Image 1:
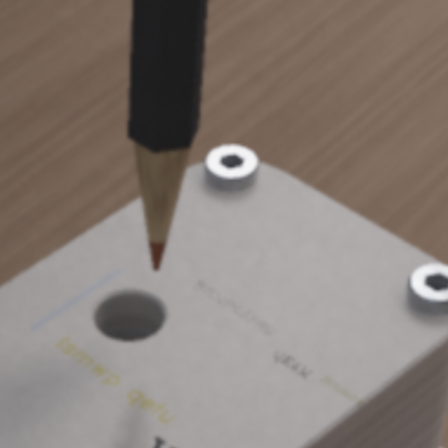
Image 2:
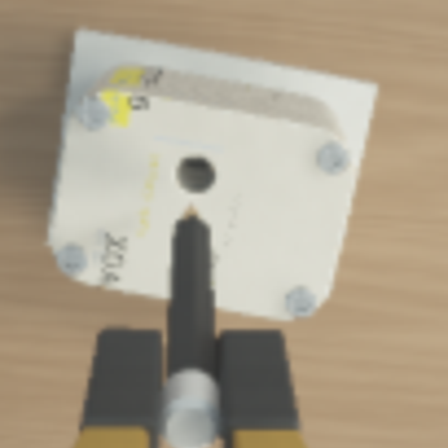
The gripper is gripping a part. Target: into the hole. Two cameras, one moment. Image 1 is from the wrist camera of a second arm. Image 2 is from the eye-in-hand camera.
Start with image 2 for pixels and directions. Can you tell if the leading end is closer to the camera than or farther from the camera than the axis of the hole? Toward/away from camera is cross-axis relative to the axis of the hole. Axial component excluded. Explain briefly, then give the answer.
Image 2: leading end at (191, 205), hole at (195, 175)
Image 1: leading end at (156, 268), hole at (129, 315)
Let g be the gap along the axis, d the offset away from image 2's camera, and s the offset to the right in image 2
s ≈ 0.4 mm
In image 2 it looks 6.3 mm out along the axis: 0.27 g + 0.96 d = 6.3
In image 1 it looks 5.1 mm out along the axis: 0.74 g - 0.48 d + 0.46 s = 5.1
Solving: g = 9.2 mm, d = 4.0 mm
Answer: farther
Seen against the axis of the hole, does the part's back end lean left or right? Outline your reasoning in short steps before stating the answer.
Leading end at (191, 205)
50 mm back along its center line: (190, 296)
If it were straight, that would be at (173, 295)
The difference has a component of 17.0 px right
At about 6.25 px/mm, that's 17.0 / 6.25 = 2.7 mm
Its back end leans asin(2.7 / 50) = 3° that way, so its leading end points left
Answer: right
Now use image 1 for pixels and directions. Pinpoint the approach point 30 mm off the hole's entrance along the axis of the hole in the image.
(128, 99)
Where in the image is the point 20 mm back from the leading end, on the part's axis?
(164, 115)
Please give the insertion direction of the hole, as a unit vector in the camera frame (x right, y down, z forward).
[0.04, 0.63, 0.77]
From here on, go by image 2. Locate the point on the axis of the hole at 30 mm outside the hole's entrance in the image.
(186, 217)
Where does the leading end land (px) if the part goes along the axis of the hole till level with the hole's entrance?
(193, 193)
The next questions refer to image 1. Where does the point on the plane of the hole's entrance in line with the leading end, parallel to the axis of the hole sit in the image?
(155, 329)
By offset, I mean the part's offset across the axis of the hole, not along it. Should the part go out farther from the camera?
Yes
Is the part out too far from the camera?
No
